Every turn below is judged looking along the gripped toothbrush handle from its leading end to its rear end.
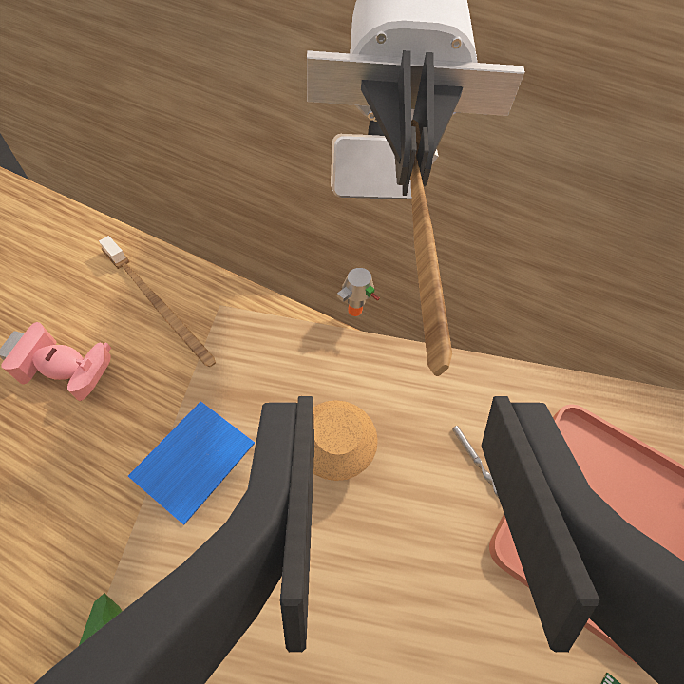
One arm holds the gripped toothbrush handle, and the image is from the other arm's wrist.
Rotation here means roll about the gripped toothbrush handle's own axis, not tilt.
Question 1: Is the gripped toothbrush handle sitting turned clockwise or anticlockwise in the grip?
Clockwise
